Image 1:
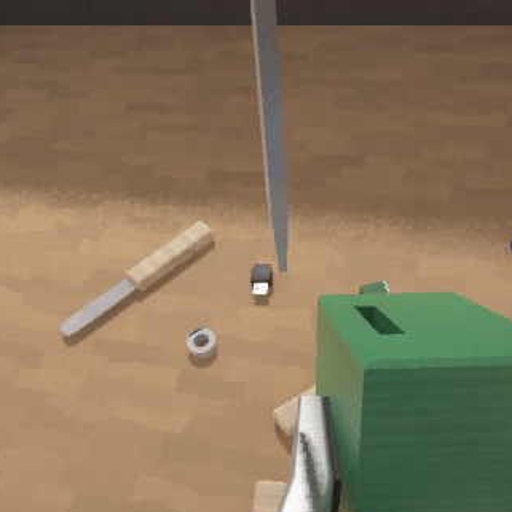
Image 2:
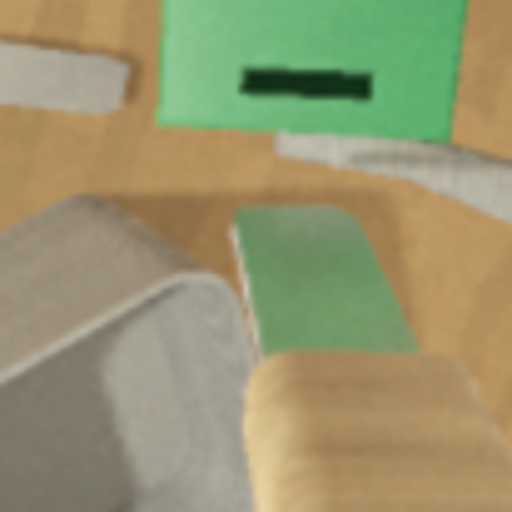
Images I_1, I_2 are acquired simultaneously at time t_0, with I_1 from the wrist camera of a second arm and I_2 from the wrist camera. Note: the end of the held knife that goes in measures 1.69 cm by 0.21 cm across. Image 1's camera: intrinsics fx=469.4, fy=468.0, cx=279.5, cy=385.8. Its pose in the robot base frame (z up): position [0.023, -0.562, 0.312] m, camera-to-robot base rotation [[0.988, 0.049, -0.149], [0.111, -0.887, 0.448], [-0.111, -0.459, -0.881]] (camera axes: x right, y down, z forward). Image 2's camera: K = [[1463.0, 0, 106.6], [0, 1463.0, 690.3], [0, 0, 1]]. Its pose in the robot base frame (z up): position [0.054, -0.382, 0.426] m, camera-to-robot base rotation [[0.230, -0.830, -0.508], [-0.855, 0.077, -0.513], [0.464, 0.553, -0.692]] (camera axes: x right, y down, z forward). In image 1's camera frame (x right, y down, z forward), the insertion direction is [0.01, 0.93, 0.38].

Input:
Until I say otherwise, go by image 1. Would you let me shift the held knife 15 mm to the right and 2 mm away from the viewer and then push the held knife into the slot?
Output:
Not yet. Swing the held knife's rear end 2.3 deg to the right and 11.6 deg away from the viewer, pivoting on its leading end. Then make that move, and push it straight in.
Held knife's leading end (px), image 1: [280, 257]
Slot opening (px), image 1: [376, 318]
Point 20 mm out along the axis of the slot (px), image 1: [385, 182]
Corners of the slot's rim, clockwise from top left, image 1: [353, 306], [374, 305], [406, 333], [379, 334]
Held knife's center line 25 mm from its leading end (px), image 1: [265, 55]
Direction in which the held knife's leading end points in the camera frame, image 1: [0.07, 0.83, 0.55]
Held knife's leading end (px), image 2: [289, 209]
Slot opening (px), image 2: [305, 83]
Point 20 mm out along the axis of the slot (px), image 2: [292, 101]
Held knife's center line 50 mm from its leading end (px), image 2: [330, 331]
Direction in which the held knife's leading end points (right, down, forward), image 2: [0.01, -0.54, 0.84]
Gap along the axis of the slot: 10 mm
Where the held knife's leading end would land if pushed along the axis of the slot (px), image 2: [296, 197]
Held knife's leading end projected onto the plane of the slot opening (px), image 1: [280, 320]

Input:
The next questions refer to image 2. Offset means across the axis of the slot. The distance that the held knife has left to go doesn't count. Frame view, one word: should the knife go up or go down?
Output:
up

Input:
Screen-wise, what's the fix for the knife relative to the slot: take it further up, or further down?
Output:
Take it further up on the screen.
